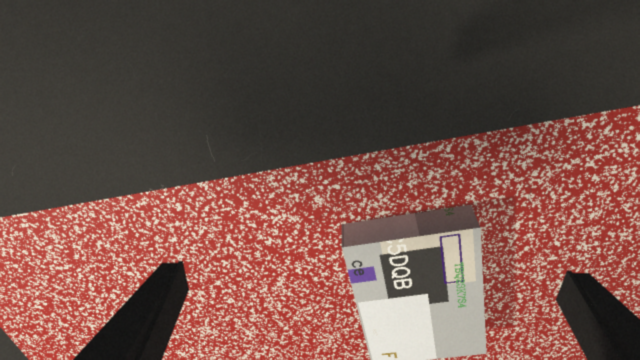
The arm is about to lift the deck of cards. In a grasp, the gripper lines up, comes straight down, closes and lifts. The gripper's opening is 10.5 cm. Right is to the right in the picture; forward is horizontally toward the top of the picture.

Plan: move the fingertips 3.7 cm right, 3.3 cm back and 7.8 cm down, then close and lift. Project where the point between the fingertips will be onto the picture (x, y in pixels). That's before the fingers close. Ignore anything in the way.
(437, 213)

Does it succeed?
No

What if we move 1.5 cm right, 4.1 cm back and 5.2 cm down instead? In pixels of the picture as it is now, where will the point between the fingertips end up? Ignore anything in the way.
(393, 263)

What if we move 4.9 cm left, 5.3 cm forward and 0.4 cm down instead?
(170, 94)
